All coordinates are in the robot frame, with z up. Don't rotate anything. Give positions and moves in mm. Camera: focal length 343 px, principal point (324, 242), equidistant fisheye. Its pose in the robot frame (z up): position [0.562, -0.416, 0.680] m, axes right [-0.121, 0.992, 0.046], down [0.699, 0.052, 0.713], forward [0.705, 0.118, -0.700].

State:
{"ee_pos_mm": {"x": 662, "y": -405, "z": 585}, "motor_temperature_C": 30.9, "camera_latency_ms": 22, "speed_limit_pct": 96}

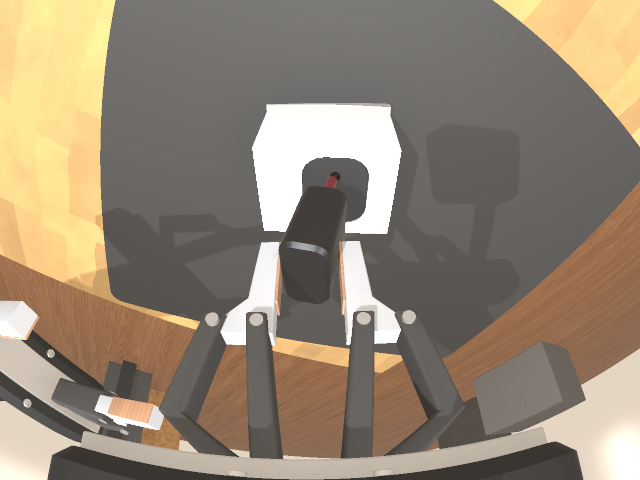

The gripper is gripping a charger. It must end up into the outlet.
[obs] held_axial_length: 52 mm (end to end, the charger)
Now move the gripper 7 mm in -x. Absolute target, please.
{"x": 655, "y": -405, "z": 585}
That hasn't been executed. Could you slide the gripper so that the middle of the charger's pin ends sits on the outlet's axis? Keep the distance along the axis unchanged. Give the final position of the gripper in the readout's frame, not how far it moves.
{"x": 662, "y": -404, "z": 585}
